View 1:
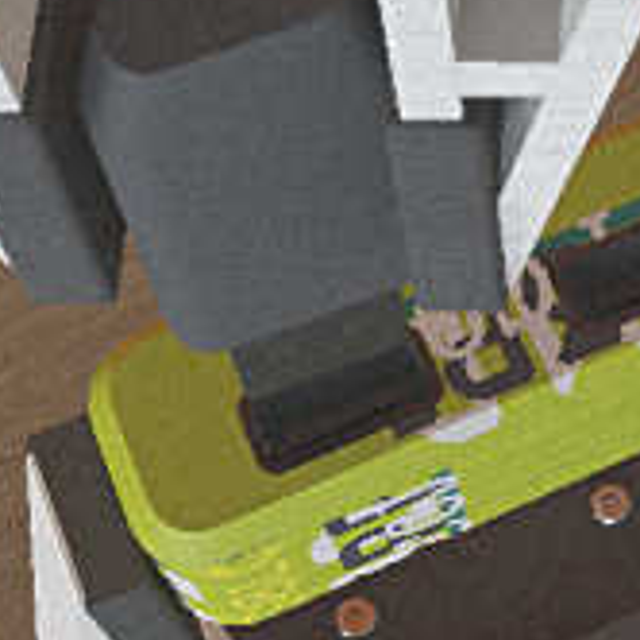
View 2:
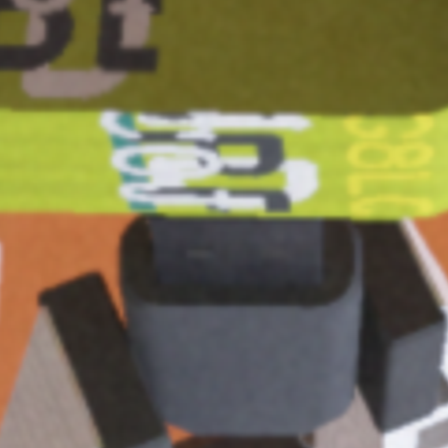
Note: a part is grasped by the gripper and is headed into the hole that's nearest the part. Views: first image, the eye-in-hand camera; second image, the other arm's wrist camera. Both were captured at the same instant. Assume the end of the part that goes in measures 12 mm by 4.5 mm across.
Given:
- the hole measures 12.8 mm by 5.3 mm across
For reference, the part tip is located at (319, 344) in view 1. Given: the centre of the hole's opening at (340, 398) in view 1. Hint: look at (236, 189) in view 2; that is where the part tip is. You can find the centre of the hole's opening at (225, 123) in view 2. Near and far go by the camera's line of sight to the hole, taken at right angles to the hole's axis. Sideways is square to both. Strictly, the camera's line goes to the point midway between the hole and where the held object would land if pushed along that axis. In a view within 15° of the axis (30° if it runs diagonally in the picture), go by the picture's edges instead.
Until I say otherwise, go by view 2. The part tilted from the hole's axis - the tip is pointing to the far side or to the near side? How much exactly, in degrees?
near side, 1 deg
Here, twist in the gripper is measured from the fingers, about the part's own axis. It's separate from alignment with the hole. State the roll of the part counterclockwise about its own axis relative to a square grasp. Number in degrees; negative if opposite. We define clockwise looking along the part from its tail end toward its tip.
+24
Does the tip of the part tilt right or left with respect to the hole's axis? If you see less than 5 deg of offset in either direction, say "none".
none
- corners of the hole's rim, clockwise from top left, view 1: (246, 403), (408, 333), (435, 394), (272, 465)
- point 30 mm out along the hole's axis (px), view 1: (266, 215)
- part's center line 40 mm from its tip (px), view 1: (233, 36)
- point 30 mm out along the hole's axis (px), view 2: (255, 297)
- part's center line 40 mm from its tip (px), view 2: (247, 386)
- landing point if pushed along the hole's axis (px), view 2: (224, 124)
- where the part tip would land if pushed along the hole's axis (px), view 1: (342, 399)
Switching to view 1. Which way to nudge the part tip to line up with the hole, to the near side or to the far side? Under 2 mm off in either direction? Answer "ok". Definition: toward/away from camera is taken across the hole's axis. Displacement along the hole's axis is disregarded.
ok
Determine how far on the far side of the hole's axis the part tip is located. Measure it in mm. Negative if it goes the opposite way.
-0.1
